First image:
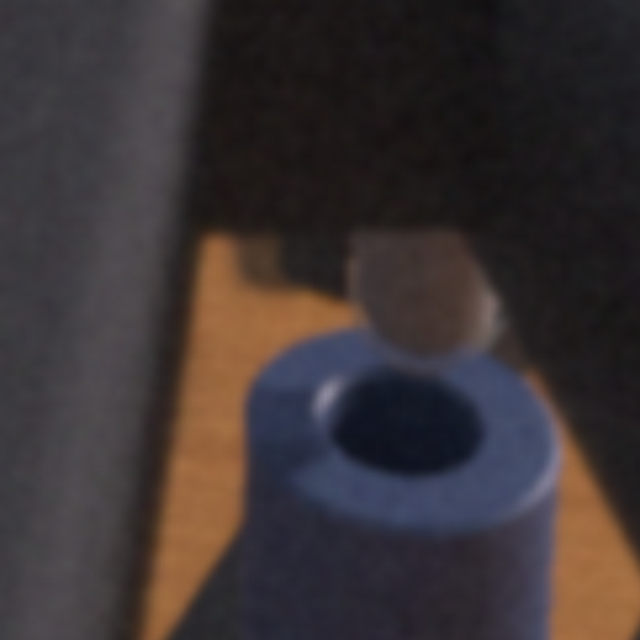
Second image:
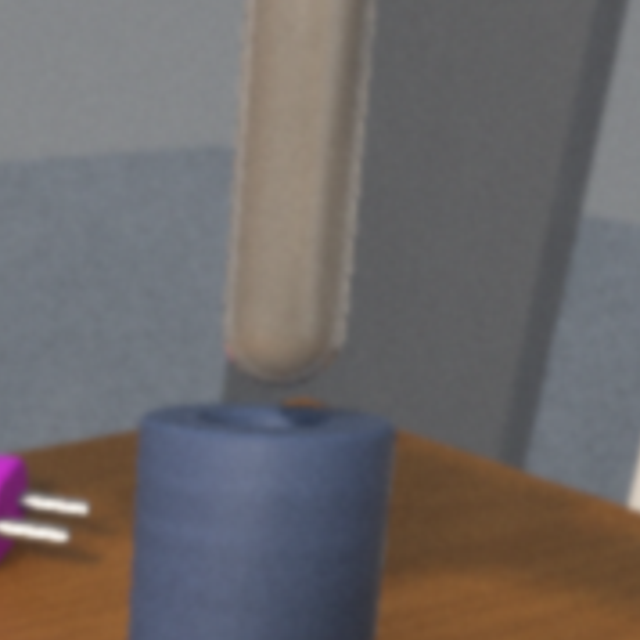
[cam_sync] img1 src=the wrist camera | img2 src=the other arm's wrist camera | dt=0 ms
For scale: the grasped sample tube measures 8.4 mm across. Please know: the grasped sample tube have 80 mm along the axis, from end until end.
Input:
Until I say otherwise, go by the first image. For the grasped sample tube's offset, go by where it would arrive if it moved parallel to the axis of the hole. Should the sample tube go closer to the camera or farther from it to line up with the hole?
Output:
Closer
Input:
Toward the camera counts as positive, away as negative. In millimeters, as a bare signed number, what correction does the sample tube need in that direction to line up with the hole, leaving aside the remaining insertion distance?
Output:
2
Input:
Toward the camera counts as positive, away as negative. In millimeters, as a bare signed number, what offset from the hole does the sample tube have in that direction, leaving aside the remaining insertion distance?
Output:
-2
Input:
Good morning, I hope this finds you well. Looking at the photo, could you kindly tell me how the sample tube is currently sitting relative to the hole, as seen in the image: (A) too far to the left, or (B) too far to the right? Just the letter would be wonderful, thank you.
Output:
B
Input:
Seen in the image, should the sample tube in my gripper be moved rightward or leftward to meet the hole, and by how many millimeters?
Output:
Leftward, 1 mm
